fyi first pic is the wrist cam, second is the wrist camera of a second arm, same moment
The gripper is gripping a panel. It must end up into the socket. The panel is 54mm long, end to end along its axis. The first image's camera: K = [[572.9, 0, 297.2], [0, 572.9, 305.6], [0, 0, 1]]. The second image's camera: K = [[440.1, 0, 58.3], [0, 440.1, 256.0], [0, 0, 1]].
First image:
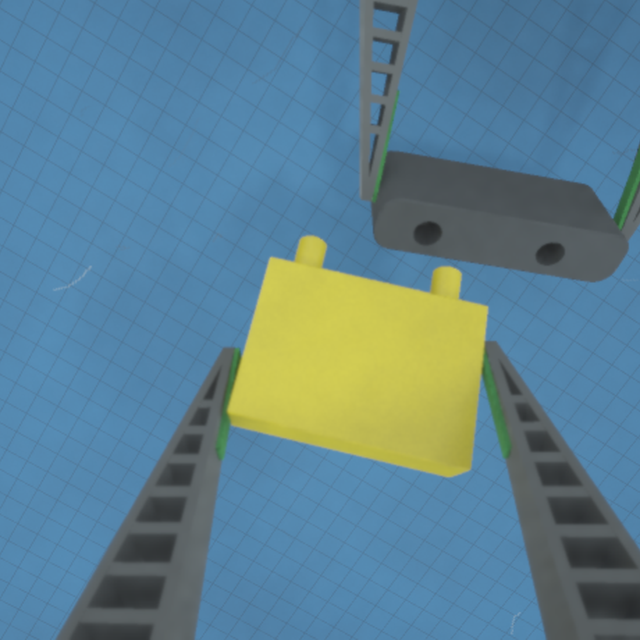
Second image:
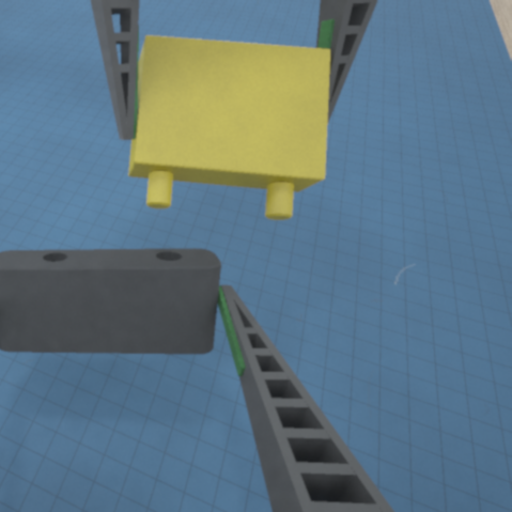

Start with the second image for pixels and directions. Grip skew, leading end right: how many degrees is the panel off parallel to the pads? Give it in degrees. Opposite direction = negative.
-12
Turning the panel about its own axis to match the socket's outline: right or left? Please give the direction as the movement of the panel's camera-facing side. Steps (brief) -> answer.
Across its leading end, its midline runs from [146, 205] to [290, 219]
Matched to the socket, that would run from [146, 206] to [291, 218]
So it's rolled about 2° right
=> Left
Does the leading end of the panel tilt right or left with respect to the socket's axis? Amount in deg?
Left, 2°
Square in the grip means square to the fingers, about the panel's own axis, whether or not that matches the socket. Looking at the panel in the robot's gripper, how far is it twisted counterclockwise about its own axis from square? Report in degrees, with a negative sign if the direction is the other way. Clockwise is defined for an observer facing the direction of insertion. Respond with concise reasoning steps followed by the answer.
Across its leading end, its midline runs from [146, 205] to [290, 219]
Square in the fingers, that would run from [149, 203] to [284, 221]
So it's rolled about 9° clockwise
=> -9
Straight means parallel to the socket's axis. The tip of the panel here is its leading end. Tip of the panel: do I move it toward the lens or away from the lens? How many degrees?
Away from the lens, 28°
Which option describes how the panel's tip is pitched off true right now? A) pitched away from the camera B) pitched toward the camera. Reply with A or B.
B
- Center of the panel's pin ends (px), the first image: [380, 256]
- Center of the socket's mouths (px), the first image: [489, 244]
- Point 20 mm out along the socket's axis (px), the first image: [503, 284]
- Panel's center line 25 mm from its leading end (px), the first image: [364, 338]
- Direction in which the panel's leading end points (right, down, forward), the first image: [0.22, -0.90, 0.38]
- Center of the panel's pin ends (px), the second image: [218, 212]
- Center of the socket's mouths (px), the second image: [111, 256]
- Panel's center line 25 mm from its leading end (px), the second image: [223, 137]
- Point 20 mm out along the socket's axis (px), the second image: [111, 198]
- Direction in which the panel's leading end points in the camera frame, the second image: [-0.10, 0.99, -0.10]
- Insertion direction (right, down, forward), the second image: [0.04, 0.93, 0.35]
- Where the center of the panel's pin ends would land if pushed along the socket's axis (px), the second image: [214, 254]
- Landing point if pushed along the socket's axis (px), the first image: [377, 228]
